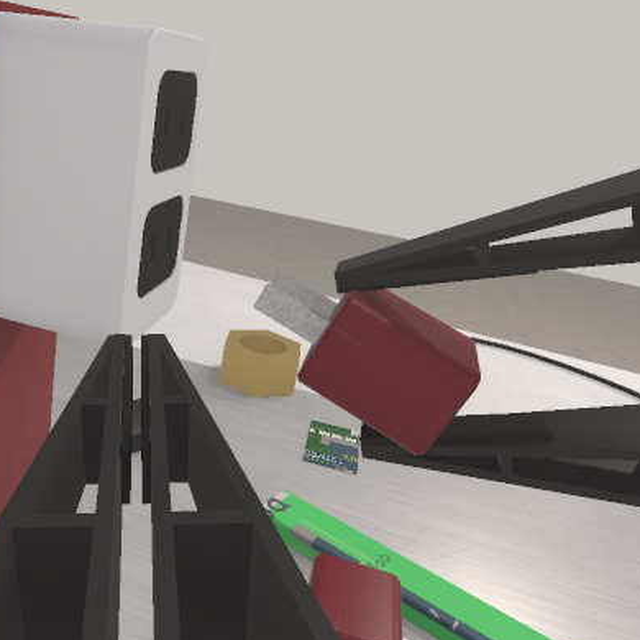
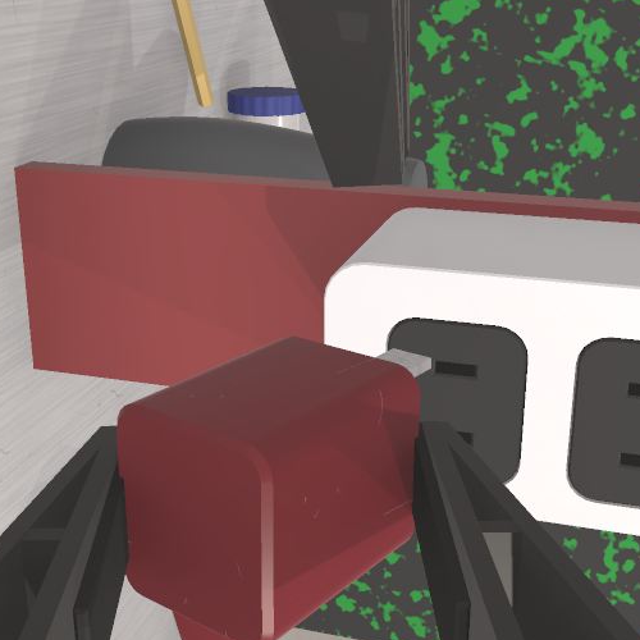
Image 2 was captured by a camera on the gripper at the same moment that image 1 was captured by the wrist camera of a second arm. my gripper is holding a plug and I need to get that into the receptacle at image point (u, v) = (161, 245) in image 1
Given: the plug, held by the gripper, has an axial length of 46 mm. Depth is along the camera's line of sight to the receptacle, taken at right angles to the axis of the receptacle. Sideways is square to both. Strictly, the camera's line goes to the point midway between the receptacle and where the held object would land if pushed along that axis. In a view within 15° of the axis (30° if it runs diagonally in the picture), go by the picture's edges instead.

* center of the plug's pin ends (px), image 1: (266, 287)
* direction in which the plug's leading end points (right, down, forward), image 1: [-0.83, -0.52, 0.20]
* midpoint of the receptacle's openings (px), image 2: (453, 403)
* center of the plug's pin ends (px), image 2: (411, 399)
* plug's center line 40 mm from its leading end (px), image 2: (224, 507)
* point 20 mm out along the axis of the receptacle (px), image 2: (429, 454)
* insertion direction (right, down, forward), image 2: [0.30, -0.33, 0.90]
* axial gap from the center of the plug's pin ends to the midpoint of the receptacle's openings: 31 mm
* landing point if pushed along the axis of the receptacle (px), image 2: (451, 326)
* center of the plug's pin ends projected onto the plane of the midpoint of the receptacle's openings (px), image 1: (141, 260)
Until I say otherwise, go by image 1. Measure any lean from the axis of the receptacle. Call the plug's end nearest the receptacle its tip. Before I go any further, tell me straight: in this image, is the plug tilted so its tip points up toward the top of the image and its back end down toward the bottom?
Yes
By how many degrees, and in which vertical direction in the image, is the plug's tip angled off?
19.2° up
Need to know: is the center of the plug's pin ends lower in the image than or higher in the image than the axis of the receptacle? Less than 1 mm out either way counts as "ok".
lower
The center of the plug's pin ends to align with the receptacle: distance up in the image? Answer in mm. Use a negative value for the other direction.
5
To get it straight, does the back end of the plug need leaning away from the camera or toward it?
Toward the camera
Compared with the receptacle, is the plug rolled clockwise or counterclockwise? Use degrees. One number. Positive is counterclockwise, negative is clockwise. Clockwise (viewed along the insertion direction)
0.0
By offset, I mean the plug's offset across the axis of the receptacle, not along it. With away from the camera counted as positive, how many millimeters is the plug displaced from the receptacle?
-13 mm
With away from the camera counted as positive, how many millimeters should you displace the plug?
13 mm
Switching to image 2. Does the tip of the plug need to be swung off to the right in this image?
No.
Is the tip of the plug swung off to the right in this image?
Yes.
